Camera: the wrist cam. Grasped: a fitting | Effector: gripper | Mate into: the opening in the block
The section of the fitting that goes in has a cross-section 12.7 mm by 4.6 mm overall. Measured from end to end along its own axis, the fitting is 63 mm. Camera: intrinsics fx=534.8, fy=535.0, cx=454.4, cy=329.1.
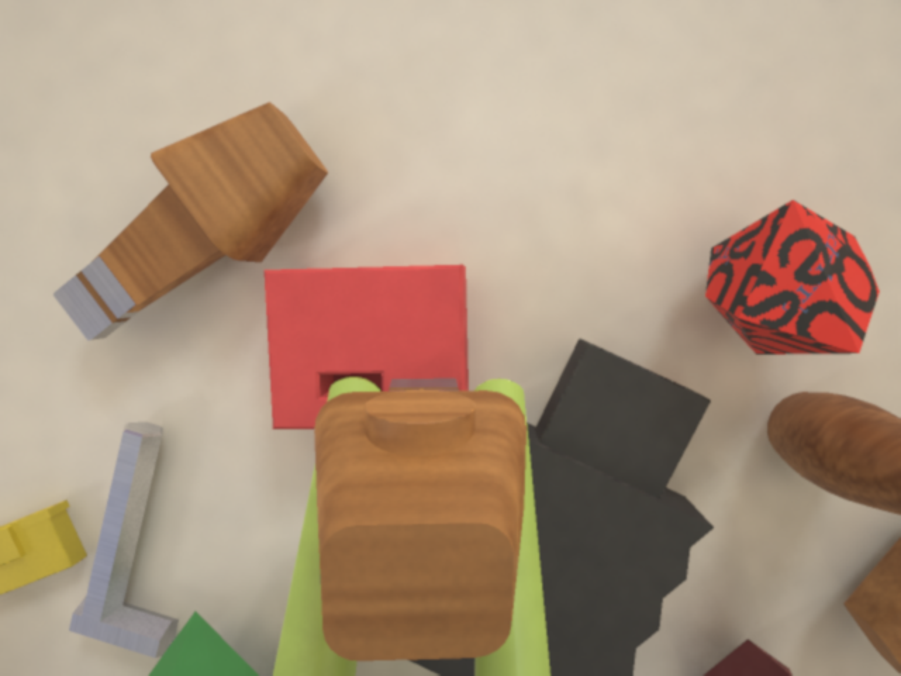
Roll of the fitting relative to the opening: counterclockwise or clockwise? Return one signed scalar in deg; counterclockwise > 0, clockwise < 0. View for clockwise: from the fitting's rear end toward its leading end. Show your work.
Across its leading end, its midline runs from (393, 389) to (454, 388)
Matched to the opening, that would run from (393, 390) to (454, 388)
So it's rolled about 2° clockwise
So: -2

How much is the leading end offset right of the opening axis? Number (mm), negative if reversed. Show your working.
Leading end at (424, 389), opening at (350, 385)
Gap along the axis ≈ 1.3 mm
Pushed straight in, it lands at (424, 387)
Its miss has a component of 74.8 px right
Scale that way ≈ 4.91 px/mm
Offset = 74.8 / 4.91 = 15.2 mm
So: 15.2

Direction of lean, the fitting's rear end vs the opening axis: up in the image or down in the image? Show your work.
Leading end at (424, 389)
50 mm back along its center line: (420, 515)
If it were straight, that would be at (368, 482)
The difference has a component of 33.6 px down in the image
At about 9.15 px/mm, that's 33.6 / 9.15 = 3.7 mm
Its rear end leans asin(3.7 / 50) = 4° that way, so its leading end points up in the image
So: Down

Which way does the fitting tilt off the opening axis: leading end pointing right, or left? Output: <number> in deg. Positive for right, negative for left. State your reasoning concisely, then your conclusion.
Leading end at (424, 389)
50 mm back along its center line: (420, 515)
If it were straight, that would be at (368, 482)
The difference has a component of 50.9 px right
At about 9.36 px/mm, that's 50.9 / 9.36 = 5.4 mm
Its rear end leans asin(5.4 / 50) = 6° that way, so its leading end points left
So: -6

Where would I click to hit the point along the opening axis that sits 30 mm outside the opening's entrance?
(297, 424)

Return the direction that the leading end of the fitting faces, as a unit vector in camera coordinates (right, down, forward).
[-0.05, -0.16, 0.99]

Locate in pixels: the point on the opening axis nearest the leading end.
(348, 387)

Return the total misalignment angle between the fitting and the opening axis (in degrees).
8 degrees
